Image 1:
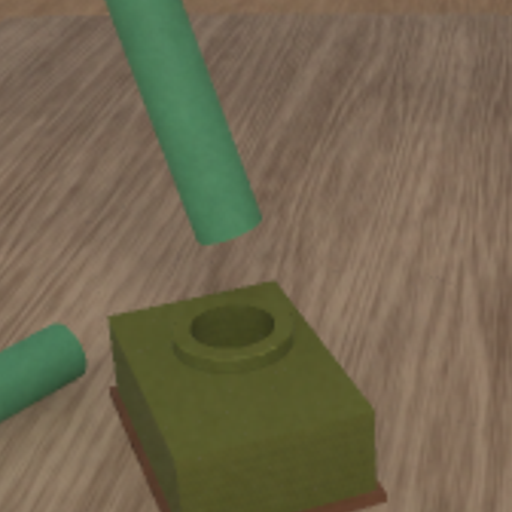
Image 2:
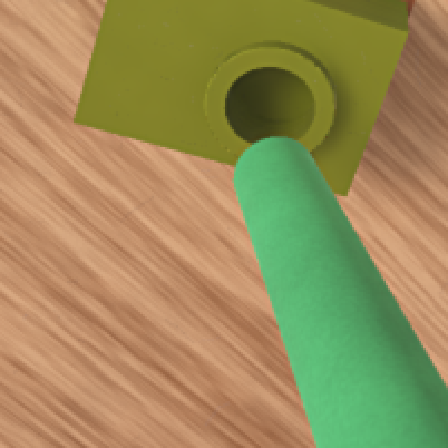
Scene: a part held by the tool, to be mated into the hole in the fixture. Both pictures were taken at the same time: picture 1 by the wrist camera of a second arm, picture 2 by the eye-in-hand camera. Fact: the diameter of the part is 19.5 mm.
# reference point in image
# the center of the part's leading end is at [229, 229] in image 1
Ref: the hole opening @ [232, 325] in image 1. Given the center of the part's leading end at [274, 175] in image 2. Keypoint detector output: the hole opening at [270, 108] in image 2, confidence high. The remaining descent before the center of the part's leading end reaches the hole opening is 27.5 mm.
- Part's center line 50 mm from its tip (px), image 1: [166, 62]
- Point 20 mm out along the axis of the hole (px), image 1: [227, 263]
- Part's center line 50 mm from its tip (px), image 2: [317, 270]
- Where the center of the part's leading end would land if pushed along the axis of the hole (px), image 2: [287, 123]
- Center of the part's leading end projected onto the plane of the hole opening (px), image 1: [236, 314]
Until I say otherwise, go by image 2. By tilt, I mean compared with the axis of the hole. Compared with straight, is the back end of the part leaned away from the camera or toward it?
Toward the camera
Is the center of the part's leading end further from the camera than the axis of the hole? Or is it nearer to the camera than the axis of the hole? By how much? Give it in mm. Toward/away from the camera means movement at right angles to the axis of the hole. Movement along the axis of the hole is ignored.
Further, 3.4 mm
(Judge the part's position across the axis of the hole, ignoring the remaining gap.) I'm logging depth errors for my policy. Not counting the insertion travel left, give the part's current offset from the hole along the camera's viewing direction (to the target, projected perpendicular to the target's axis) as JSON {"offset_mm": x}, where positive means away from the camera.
{"offset_mm": 3.4}
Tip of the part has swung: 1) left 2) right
1
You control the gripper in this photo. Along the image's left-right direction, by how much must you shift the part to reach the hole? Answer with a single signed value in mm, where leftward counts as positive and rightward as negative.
+5.5 mm
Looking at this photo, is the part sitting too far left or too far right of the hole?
It's sitting too far right.
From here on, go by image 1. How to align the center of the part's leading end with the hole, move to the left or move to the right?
Left
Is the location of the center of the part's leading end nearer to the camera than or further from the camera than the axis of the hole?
Further
